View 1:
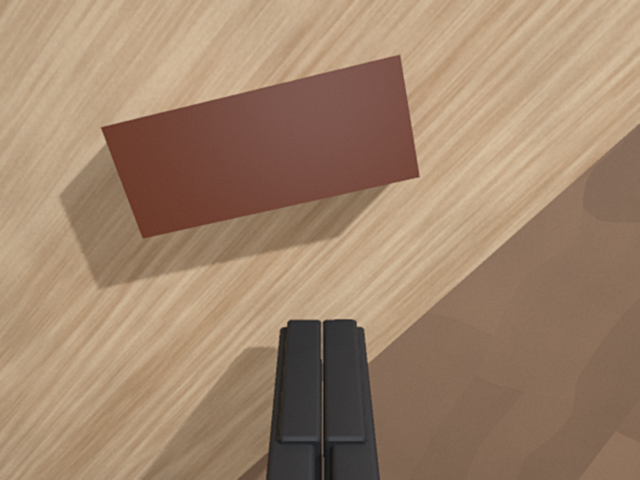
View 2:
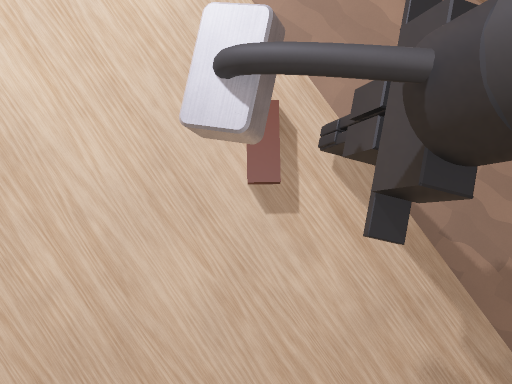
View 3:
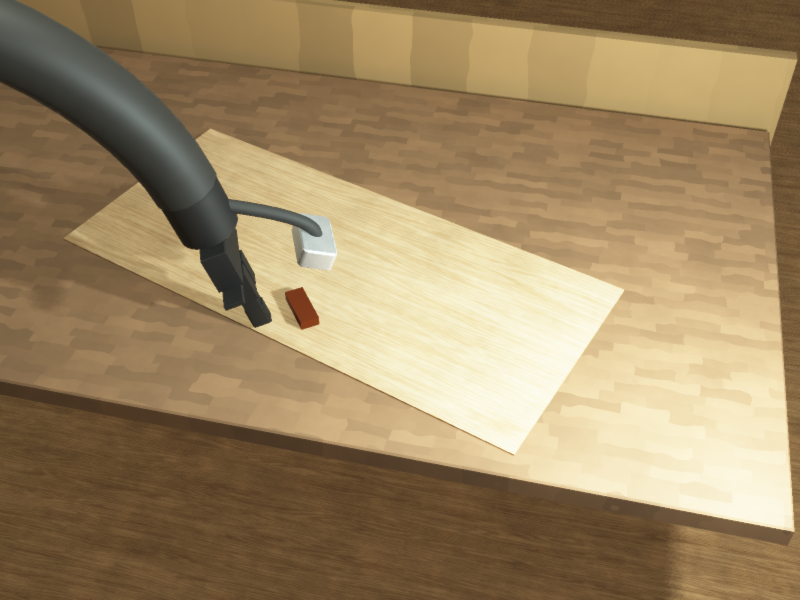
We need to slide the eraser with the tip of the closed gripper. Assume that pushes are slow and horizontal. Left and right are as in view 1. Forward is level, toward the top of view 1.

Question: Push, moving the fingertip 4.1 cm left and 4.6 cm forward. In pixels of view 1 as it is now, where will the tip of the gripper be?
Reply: (109, 147)

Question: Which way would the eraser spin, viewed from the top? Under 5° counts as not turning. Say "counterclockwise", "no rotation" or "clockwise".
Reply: clockwise

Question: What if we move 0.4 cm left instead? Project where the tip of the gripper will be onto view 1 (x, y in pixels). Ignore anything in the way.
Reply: (304, 352)

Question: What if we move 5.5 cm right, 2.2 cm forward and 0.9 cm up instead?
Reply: (610, 280)
